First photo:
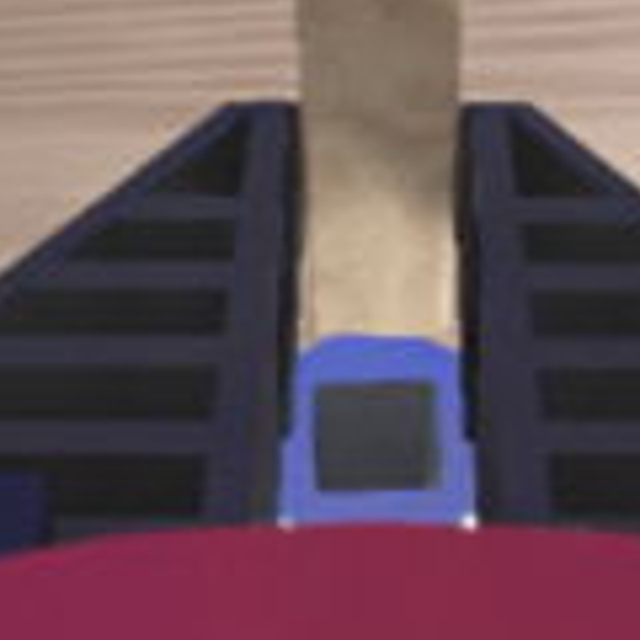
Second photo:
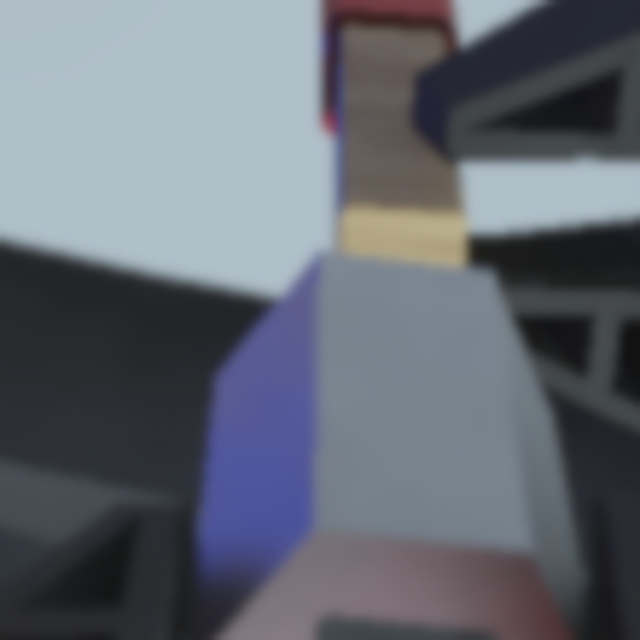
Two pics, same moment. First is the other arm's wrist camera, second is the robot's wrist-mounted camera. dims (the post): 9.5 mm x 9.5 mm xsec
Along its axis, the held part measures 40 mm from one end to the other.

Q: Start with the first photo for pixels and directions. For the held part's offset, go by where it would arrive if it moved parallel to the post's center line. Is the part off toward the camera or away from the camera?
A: away from the camera

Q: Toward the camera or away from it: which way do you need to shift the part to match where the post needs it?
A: Toward

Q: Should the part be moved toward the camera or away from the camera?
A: toward the camera
